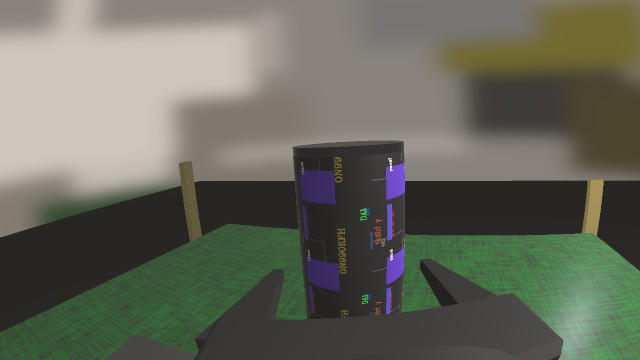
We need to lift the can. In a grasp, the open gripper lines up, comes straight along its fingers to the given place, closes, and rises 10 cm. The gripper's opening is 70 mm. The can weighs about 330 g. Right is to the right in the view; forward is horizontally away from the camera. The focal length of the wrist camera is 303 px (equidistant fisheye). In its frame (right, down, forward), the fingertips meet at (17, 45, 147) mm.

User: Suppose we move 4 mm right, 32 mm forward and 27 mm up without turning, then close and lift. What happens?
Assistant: It's held firmly, and lifts cleanly.

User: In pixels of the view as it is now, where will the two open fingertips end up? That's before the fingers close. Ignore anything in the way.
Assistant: (293, 206) and (411, 199)

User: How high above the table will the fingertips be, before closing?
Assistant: 88 mm

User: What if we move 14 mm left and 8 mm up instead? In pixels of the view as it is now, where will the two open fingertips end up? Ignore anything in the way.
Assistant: (254, 259) and (394, 252)

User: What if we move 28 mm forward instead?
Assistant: (289, 252) and (405, 244)
